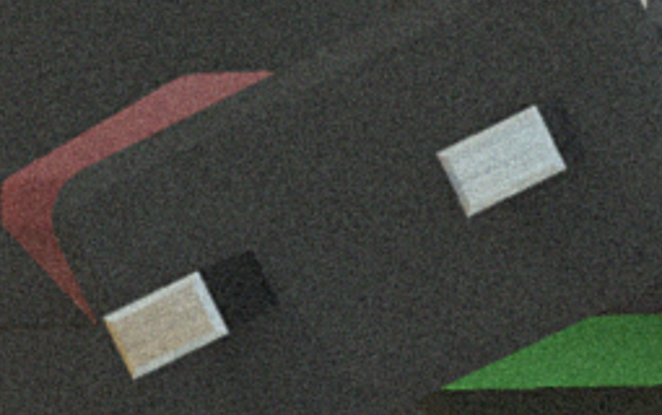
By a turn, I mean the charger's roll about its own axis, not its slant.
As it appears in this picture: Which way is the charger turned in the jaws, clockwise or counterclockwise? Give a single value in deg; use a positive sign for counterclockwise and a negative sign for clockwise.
24
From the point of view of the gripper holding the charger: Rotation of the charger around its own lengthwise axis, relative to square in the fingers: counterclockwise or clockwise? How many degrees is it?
Clockwise, 24 degrees
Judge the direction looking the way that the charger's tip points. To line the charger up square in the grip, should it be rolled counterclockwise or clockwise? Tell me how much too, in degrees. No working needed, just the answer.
Counterclockwise, 24 degrees
